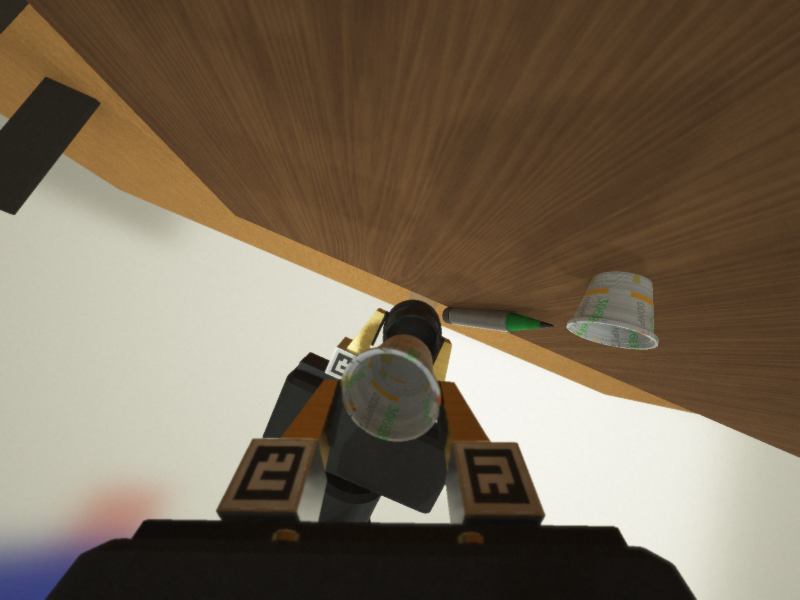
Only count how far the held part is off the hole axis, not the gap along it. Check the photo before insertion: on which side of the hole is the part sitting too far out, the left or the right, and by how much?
The left, 2.0 mm

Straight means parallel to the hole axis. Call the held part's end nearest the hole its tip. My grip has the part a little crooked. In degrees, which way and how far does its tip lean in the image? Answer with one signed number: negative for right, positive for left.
-8°

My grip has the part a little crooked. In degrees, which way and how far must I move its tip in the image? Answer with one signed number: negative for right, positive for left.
8°

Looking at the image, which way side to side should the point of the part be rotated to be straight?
Left
